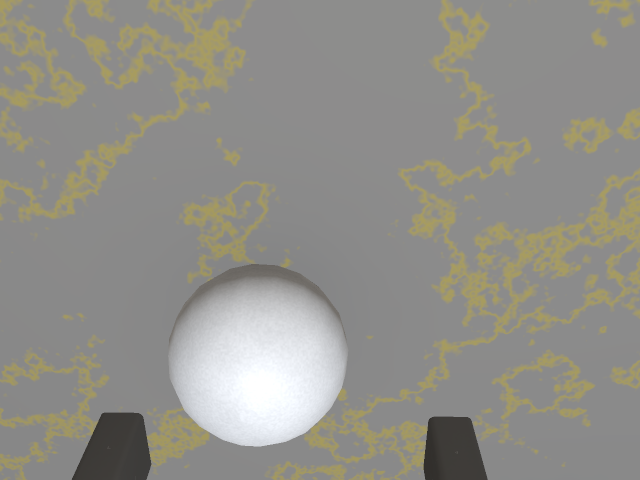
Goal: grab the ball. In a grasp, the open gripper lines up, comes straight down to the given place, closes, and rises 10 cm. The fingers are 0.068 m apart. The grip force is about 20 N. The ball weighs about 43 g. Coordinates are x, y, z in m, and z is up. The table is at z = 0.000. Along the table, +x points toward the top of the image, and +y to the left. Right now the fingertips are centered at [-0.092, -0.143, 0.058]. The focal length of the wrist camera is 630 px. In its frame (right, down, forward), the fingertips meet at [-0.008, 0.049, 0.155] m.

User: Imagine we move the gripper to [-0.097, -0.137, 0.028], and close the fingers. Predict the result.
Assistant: It's held firmly, and lifts cleanly.

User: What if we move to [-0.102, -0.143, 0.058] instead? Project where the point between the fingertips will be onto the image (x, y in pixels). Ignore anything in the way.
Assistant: [287, 469]

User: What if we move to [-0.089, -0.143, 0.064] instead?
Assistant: [284, 449]
